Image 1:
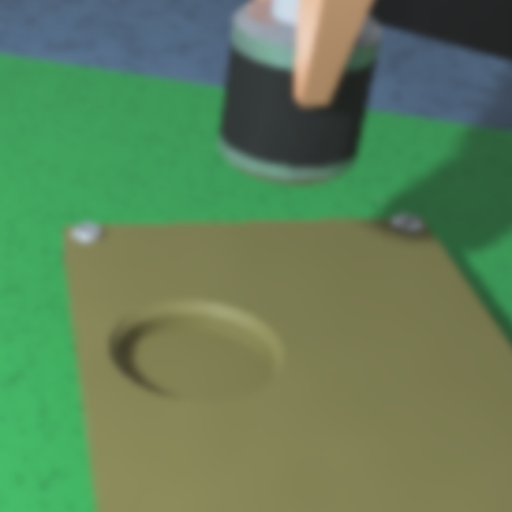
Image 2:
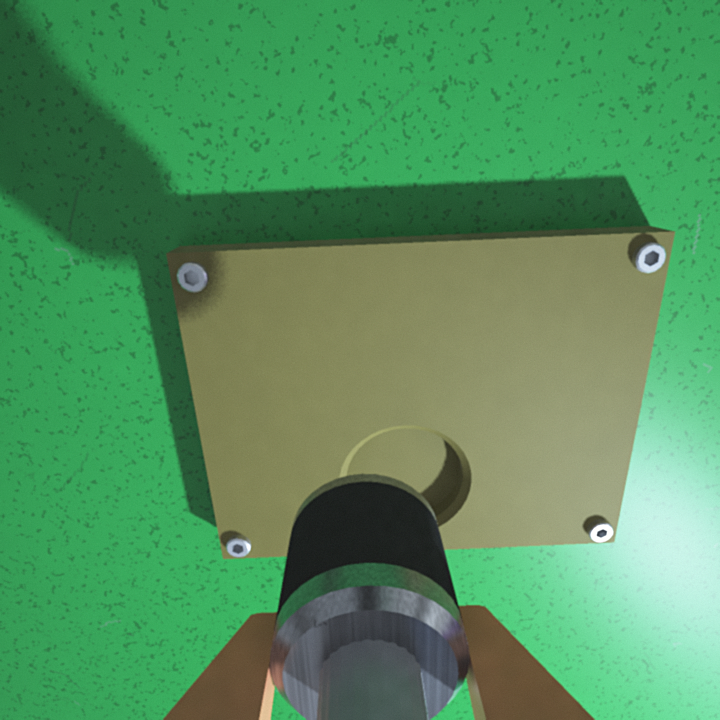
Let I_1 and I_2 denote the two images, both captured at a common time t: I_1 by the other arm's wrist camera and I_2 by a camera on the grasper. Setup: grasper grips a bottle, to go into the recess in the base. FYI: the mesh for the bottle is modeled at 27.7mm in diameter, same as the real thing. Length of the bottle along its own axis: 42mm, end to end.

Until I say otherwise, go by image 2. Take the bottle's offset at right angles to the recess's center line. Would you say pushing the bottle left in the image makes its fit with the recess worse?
Yes
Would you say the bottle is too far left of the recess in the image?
Yes
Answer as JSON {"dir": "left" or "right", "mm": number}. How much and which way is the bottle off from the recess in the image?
{"dir": "left", "mm": 10.3}
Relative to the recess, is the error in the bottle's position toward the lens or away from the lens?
Toward the lens
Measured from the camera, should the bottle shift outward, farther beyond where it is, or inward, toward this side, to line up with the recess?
Outward
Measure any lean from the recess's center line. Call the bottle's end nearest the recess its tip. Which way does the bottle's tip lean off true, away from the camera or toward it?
Away
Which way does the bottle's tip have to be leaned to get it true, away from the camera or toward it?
Toward
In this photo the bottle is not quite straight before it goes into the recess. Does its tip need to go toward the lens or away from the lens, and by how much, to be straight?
Toward the lens, 3°
